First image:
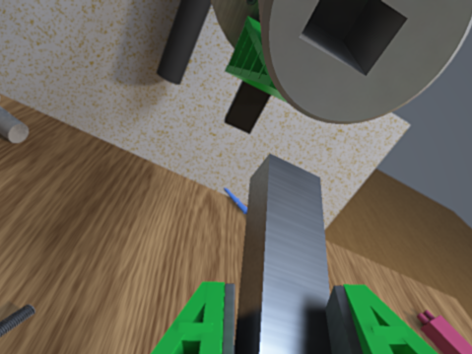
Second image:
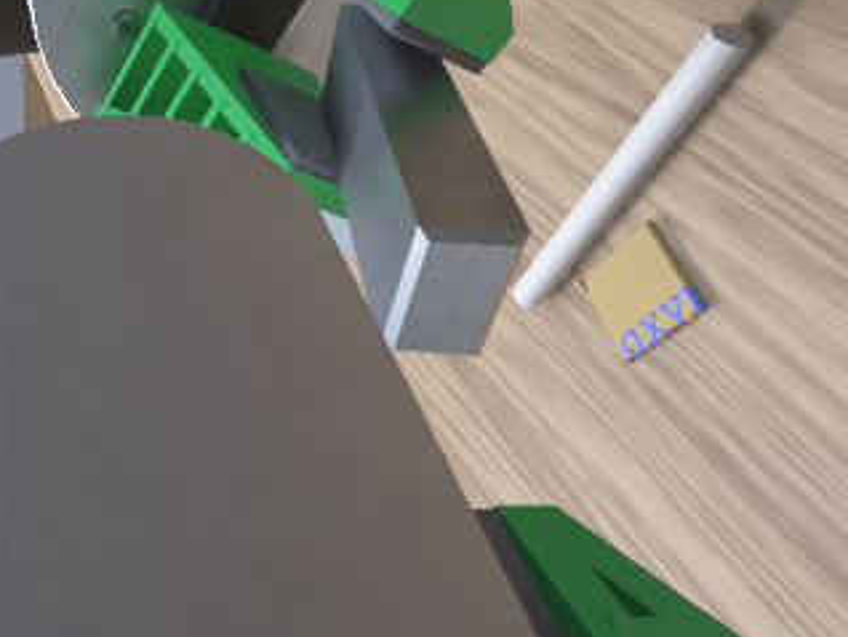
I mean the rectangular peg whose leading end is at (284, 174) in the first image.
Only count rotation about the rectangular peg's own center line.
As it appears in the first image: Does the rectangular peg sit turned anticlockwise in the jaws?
no
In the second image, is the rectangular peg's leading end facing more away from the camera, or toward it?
toward
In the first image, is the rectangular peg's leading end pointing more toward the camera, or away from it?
away
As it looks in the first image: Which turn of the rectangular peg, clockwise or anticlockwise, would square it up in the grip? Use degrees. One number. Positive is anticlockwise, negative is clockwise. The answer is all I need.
+26
